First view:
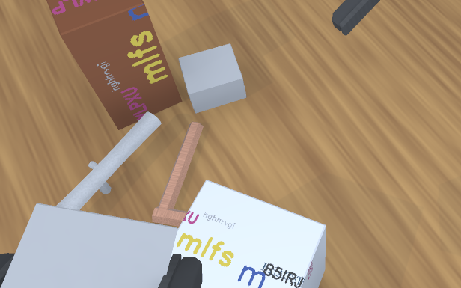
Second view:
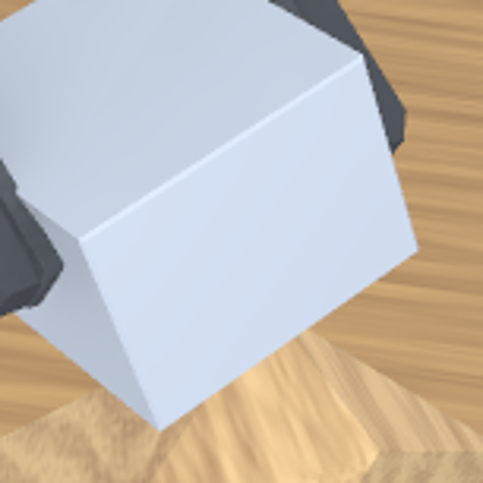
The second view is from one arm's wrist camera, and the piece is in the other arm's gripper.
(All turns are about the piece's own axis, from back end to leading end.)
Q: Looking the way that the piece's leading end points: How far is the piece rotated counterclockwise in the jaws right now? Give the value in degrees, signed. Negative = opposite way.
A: -16
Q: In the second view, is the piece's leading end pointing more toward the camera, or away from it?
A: Toward
